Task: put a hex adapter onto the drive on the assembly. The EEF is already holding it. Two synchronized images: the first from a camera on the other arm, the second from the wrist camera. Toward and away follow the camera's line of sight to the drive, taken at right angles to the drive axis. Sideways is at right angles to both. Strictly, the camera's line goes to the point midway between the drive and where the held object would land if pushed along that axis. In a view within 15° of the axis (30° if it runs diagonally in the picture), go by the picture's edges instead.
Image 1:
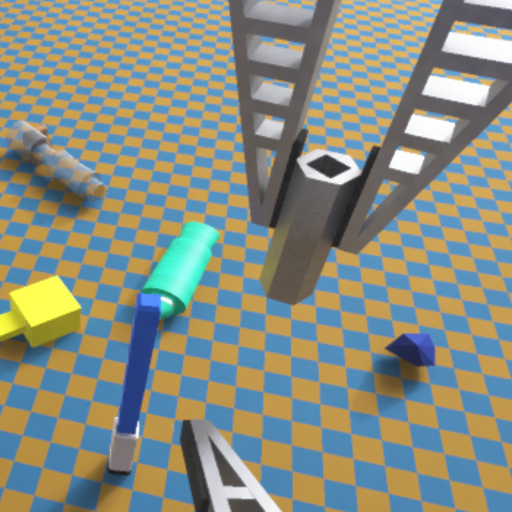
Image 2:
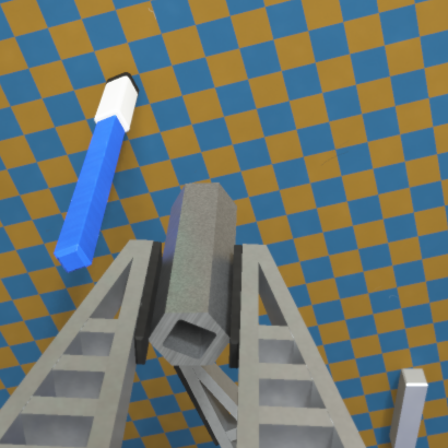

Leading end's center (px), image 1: (284, 287)
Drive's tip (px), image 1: (149, 299)
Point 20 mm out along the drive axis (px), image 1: (160, 241)
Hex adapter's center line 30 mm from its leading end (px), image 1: (320, 189)
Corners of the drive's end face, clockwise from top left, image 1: (139, 291), (159, 293), (159, 308), (139, 306)
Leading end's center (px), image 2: (204, 205)
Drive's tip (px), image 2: (71, 261)
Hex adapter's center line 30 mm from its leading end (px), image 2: (192, 312)
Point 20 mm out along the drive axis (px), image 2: (52, 328)
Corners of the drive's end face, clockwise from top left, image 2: (55, 256), (76, 249), (88, 266), (67, 274)
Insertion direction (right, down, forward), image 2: [-0.01, -0.48, 0.88]
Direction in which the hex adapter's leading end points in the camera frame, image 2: [0.03, -0.50, 0.87]
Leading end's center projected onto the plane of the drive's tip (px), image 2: (204, 194)
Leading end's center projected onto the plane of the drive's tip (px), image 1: (280, 298)
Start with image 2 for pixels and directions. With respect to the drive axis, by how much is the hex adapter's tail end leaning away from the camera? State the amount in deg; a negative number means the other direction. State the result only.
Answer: 1
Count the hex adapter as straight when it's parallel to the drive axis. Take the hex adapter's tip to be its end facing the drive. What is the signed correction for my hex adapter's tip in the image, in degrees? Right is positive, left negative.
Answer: -2°
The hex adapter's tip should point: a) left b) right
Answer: a
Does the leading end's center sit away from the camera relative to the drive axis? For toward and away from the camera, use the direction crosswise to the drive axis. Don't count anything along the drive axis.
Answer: No
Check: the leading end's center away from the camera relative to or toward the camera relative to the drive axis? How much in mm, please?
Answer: Toward, 23.3 mm
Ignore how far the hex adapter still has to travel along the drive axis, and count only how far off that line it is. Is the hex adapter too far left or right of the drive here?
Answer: right
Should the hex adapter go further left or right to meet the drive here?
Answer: left
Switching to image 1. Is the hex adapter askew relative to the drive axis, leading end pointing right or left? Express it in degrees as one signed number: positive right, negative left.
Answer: 3
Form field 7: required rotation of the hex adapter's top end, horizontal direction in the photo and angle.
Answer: Right, 3°
